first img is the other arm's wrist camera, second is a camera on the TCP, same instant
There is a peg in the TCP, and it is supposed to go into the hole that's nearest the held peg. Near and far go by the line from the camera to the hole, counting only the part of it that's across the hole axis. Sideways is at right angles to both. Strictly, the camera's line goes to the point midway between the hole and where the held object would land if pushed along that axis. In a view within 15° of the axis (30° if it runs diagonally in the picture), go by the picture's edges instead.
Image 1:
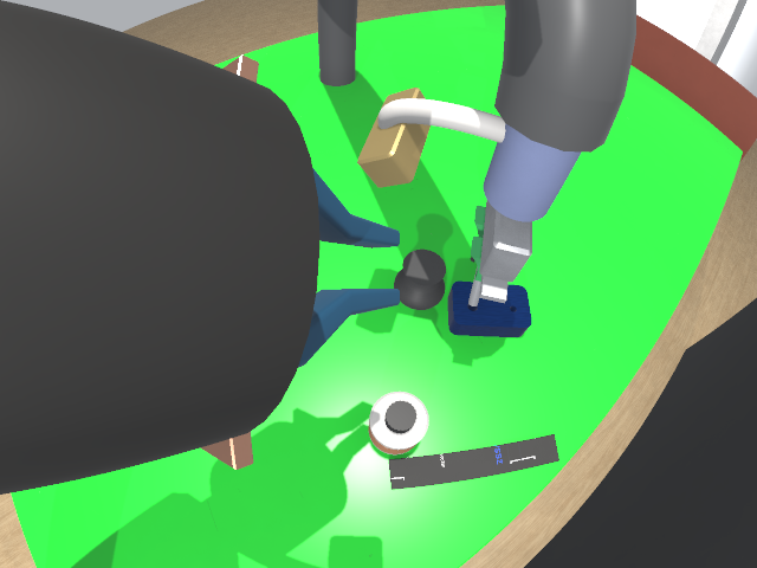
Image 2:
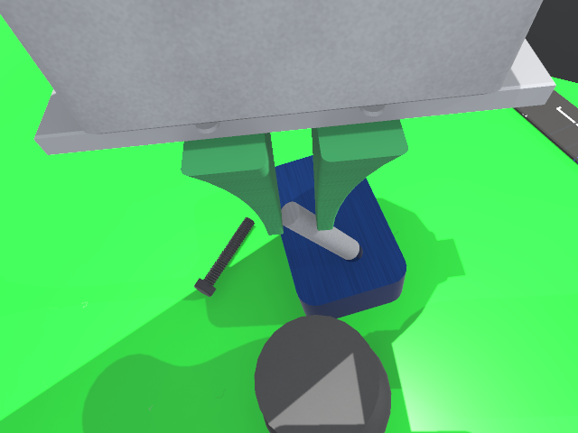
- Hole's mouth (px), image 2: (351, 251)
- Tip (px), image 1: (472, 303)
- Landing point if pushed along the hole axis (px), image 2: (350, 253)
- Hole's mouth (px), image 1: (472, 306)
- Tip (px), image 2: (349, 249)
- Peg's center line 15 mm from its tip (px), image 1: (476, 289)
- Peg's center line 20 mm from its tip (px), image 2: (322, 233)
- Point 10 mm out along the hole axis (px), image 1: (475, 301)

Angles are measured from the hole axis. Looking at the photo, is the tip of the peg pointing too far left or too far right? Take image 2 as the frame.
It's pointing too far right.
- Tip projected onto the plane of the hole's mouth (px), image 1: (471, 305)
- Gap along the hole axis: 4 mm
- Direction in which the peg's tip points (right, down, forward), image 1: [-0.10, 0.87, 0.48]

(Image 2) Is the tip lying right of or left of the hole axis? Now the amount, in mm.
1 mm left
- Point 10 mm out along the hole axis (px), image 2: (350, 240)

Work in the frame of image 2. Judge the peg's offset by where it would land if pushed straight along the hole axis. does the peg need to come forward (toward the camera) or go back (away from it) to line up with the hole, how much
back, 1 mm
